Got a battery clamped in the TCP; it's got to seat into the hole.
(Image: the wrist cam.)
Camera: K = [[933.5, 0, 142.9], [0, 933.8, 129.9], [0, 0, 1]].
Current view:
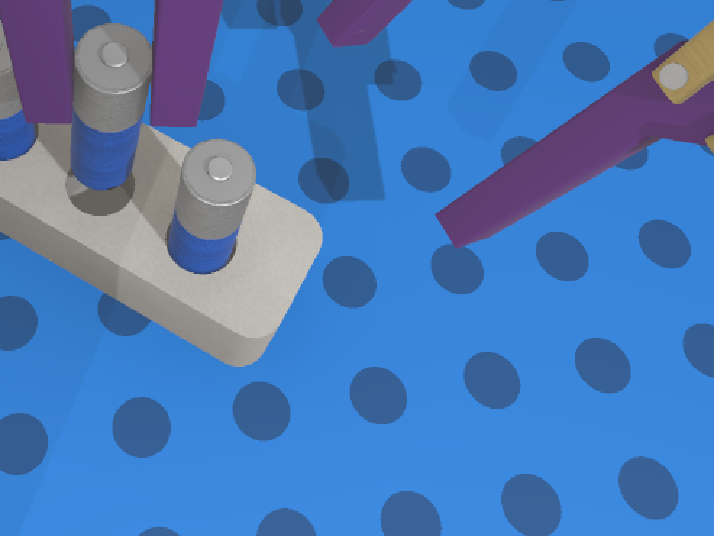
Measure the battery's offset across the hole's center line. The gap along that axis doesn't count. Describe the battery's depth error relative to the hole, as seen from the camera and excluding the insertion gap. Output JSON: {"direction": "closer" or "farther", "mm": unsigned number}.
{"direction": "farther", "mm": 3.3}

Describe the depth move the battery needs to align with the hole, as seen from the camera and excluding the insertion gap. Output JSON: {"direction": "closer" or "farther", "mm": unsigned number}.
{"direction": "closer", "mm": 3.3}

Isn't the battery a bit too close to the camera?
No

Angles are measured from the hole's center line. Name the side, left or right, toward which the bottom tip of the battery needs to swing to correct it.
right

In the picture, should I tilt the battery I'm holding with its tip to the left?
No

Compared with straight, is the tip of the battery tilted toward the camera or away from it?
The tip is tilted 5° away from the camera.
